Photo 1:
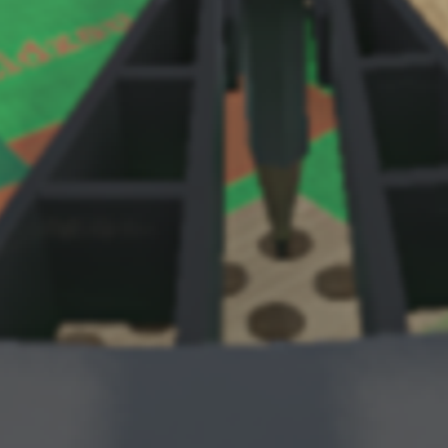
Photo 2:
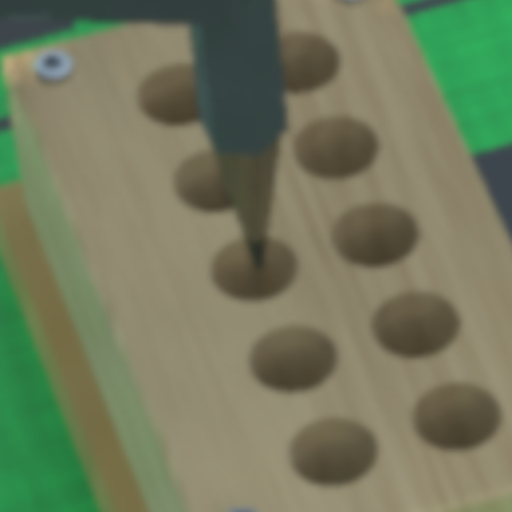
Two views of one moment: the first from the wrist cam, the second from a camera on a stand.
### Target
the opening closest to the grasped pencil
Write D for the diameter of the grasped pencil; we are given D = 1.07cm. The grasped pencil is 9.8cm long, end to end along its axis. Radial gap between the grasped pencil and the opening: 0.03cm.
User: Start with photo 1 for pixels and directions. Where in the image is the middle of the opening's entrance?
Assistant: (275, 322)
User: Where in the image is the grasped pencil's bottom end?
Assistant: (282, 260)
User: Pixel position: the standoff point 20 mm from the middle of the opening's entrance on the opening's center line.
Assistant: (271, 243)
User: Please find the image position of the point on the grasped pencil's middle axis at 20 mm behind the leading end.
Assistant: (278, 172)
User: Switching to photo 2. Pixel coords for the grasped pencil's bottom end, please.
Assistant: (258, 265)
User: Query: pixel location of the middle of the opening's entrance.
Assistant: (293, 358)
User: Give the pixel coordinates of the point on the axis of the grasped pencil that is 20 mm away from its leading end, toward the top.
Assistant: (247, 152)
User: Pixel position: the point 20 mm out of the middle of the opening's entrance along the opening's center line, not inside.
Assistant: (282, 249)
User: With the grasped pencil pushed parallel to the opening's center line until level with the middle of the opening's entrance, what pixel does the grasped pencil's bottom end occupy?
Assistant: (269, 364)
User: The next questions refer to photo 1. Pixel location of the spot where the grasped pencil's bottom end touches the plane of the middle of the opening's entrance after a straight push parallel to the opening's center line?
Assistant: (285, 331)
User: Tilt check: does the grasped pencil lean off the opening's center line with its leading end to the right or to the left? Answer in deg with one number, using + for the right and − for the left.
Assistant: -1
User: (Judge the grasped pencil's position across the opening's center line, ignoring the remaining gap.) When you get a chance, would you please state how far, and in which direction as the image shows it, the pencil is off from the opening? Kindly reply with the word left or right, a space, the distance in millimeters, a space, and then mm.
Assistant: right 1.7 mm
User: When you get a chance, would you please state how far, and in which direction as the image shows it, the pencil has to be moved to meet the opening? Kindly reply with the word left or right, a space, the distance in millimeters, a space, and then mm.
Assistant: left 1.7 mm
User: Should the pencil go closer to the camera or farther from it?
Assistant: Farther
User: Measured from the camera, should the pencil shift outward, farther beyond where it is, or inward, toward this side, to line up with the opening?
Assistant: Outward
